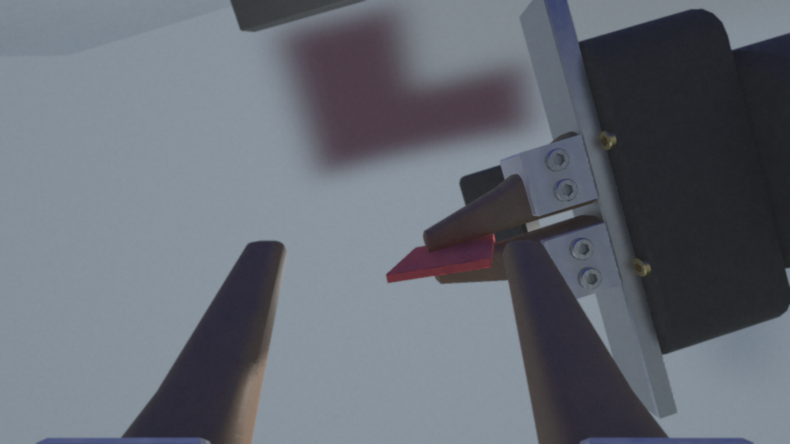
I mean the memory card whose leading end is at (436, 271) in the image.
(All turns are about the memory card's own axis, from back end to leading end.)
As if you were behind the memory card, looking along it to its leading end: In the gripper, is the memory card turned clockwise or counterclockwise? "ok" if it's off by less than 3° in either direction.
counterclockwise
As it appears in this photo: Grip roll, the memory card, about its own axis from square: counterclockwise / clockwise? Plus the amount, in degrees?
4° clockwise
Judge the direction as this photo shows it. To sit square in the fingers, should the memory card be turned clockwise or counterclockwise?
counterclockwise
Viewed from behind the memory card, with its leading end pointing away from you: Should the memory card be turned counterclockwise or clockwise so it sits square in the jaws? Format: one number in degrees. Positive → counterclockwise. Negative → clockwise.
-4
